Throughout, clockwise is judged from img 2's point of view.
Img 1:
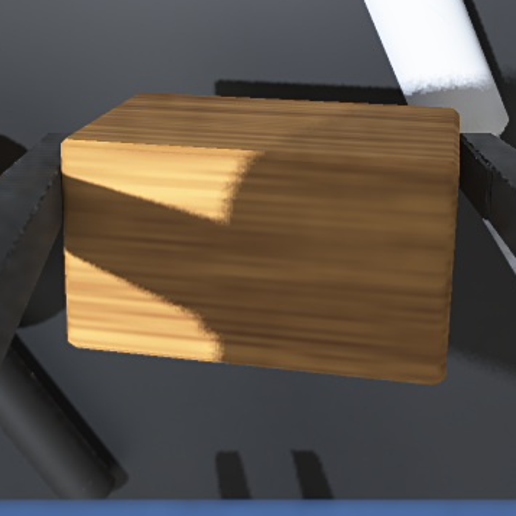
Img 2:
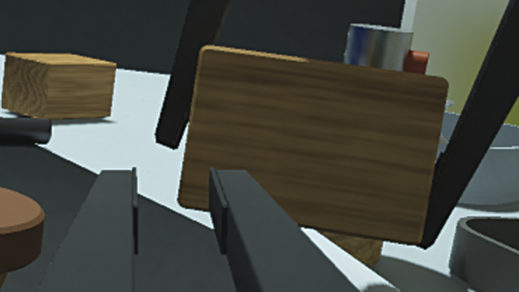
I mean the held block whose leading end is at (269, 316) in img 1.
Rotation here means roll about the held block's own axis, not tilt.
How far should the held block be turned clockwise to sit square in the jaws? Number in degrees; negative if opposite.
12.8

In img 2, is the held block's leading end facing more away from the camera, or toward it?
Toward

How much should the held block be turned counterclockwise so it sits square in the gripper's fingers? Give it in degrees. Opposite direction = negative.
-12.8
